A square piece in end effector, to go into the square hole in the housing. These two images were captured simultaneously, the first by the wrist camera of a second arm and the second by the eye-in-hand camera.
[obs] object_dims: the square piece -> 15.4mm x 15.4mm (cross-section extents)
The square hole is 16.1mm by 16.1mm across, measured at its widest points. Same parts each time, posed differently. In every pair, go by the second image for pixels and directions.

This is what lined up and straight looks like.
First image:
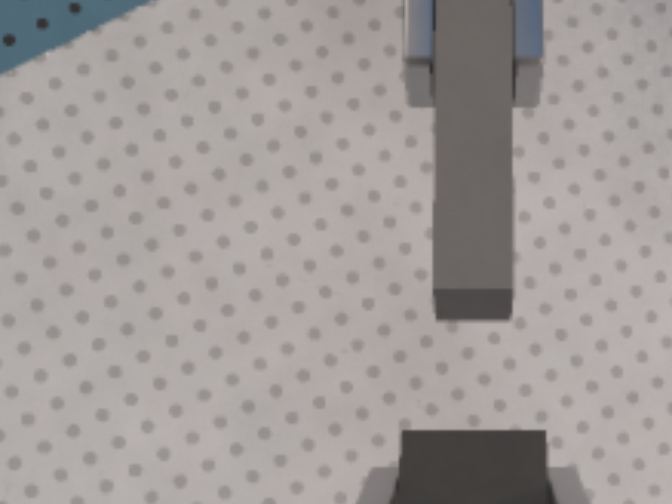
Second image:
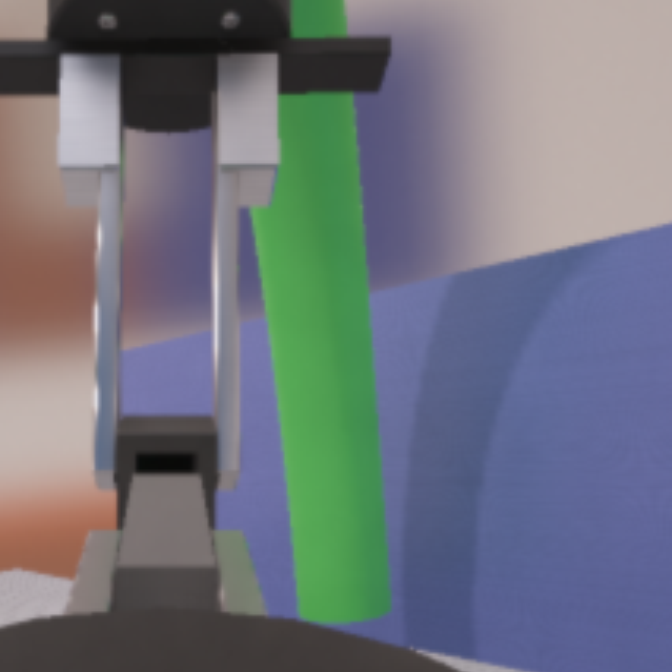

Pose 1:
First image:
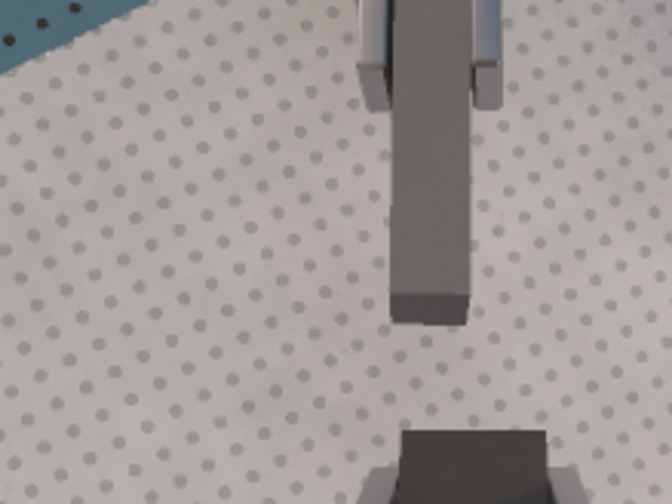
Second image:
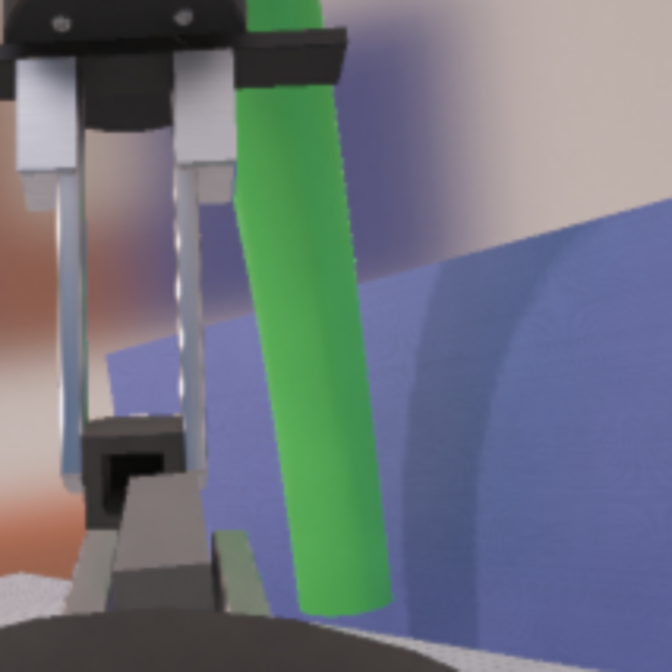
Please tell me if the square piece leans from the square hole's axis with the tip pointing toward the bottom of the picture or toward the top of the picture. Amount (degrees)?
0 degrees

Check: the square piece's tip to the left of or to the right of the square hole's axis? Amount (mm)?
right, 8.6 mm

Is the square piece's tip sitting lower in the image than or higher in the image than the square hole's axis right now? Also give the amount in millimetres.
higher, 0.2 mm

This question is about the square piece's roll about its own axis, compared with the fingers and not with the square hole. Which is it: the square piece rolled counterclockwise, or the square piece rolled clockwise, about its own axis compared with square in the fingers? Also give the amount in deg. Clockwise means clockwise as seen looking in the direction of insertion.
counterclockwise, 6 degrees

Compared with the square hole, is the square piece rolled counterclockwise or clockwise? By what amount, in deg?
counterclockwise, 3 degrees

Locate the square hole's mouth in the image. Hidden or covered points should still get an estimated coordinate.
(133, 484)

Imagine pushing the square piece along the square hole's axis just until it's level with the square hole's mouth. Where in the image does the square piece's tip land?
(166, 483)

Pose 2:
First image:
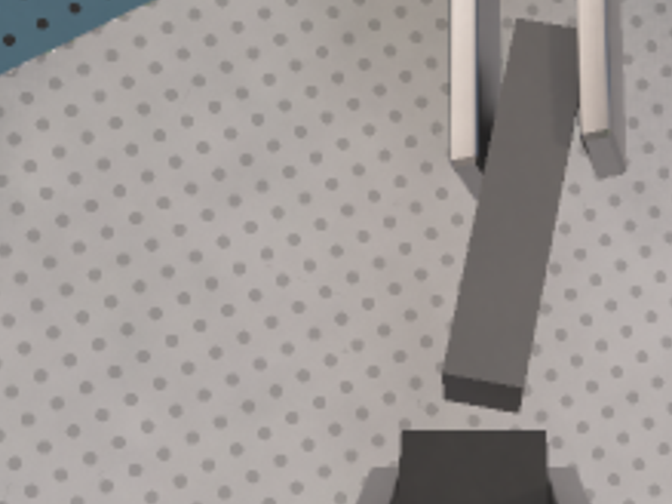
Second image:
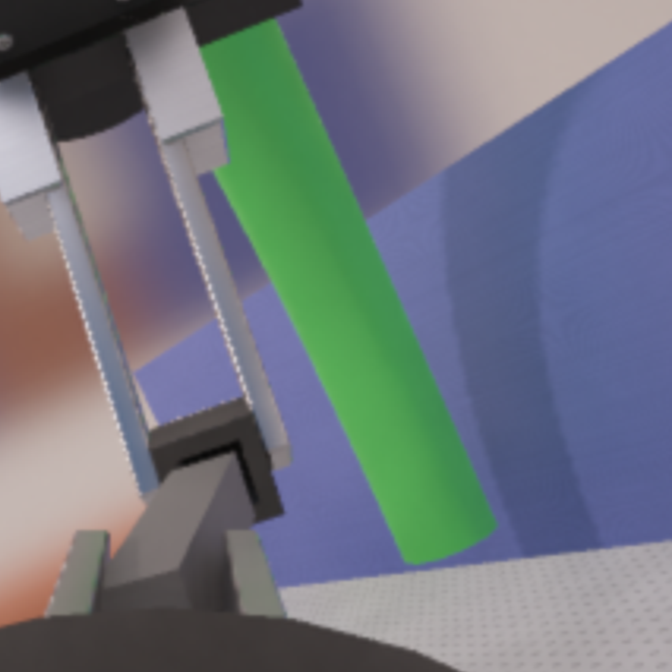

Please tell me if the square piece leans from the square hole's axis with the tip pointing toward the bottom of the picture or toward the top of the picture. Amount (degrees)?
up, 4 degrees

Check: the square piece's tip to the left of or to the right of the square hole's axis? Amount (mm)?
left, 1.6 mm

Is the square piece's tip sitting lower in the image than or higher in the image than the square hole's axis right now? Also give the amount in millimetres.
lower, 0.5 mm

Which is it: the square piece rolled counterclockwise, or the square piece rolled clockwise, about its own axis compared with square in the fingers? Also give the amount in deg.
counterclockwise, 20 degrees

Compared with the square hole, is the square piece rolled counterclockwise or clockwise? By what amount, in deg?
0 degrees

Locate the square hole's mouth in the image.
(217, 482)

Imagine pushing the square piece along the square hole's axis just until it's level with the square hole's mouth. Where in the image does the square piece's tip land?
(211, 484)

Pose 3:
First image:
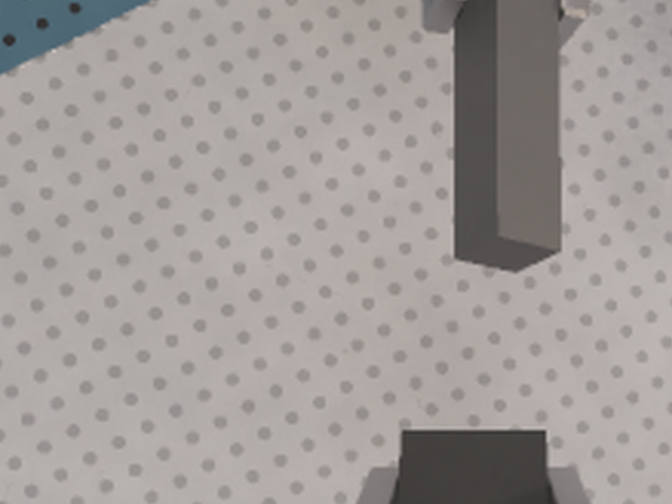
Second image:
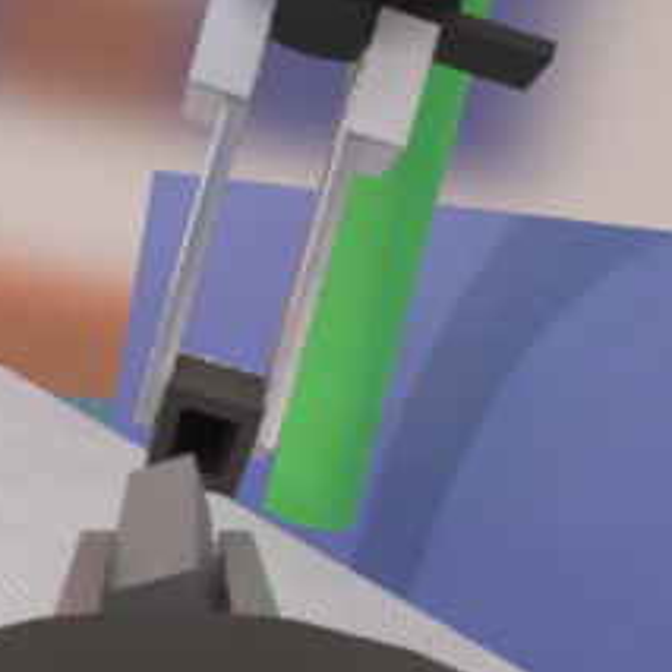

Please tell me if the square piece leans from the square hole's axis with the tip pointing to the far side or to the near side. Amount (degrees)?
far side, 7 degrees

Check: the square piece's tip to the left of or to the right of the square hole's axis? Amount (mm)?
left, 6.8 mm

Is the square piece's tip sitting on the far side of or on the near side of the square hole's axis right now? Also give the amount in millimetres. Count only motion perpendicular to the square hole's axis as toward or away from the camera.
near side, 0.7 mm

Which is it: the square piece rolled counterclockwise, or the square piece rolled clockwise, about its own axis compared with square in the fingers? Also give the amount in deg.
counterclockwise, 17 degrees

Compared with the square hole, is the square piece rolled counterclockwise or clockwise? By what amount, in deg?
counterclockwise, 34 degrees

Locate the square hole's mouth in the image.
(203, 443)

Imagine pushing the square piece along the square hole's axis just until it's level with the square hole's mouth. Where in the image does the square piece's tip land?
(177, 438)
